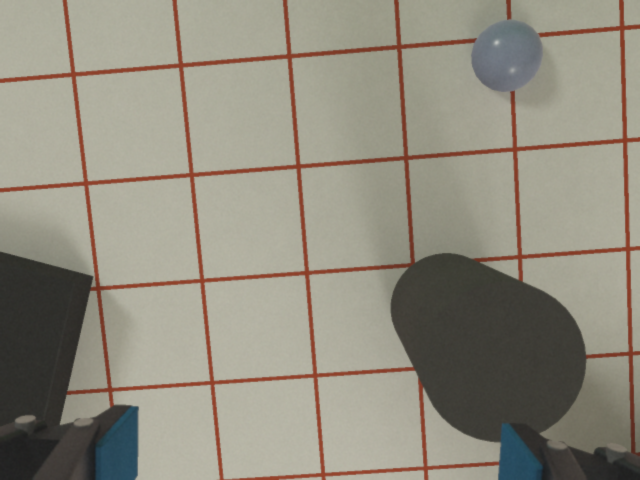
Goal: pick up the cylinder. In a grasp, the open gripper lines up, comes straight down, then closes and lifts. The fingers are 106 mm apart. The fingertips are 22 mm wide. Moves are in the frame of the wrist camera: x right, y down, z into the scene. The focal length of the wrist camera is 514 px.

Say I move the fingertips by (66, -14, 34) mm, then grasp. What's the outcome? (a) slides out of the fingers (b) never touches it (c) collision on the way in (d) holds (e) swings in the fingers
b
